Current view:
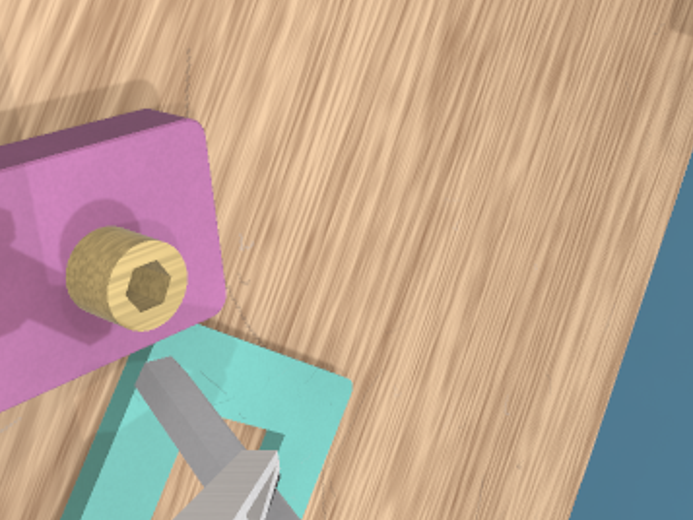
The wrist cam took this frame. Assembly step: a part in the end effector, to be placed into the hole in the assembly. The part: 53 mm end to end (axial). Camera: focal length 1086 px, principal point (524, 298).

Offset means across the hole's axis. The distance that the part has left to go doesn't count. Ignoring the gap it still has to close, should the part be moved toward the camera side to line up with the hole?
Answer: Yes
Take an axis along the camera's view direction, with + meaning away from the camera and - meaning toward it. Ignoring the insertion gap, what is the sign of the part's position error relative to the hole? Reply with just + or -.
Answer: +
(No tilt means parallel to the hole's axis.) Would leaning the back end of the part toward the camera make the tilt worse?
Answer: Yes
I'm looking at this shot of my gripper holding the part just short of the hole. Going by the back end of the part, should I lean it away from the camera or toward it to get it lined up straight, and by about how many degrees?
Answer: Away from the camera, 13°
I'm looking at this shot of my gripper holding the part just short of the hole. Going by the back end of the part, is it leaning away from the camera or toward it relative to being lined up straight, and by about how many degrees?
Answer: Toward the camera, 13°
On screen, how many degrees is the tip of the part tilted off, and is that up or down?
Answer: 15°, up
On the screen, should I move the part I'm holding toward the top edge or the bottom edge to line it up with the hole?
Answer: top
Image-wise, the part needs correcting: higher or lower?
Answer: Higher
